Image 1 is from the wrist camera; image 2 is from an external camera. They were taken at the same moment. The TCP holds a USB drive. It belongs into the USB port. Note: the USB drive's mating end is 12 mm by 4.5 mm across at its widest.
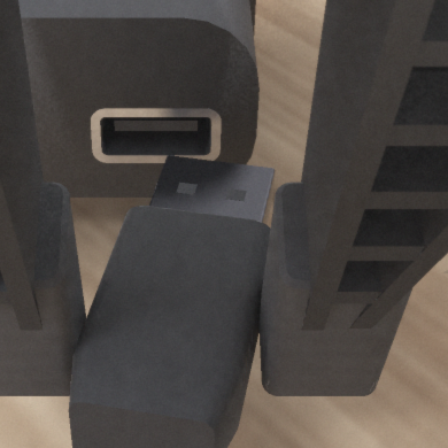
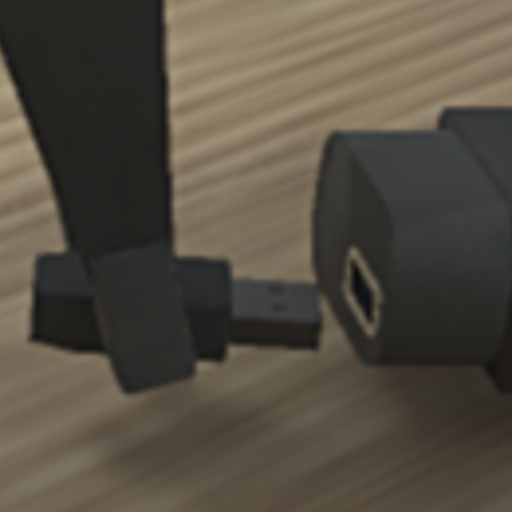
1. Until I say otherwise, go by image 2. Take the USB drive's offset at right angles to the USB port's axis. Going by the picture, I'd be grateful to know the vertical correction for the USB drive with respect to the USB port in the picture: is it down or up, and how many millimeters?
Up, 3 mm

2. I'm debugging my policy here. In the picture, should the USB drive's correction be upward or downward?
Upward

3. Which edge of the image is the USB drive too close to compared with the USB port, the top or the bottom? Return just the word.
bottom

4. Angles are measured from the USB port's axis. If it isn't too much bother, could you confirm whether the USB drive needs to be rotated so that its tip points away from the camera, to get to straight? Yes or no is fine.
Yes

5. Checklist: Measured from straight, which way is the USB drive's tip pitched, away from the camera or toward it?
The tip is pitched 11° toward the camera.

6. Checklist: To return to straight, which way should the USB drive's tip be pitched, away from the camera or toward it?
The tip should be pitched 11° away from the camera.

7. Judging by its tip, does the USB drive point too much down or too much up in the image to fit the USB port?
down

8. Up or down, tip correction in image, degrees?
Up 4°

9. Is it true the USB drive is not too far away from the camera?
Yes

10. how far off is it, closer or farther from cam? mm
closer, 6 mm
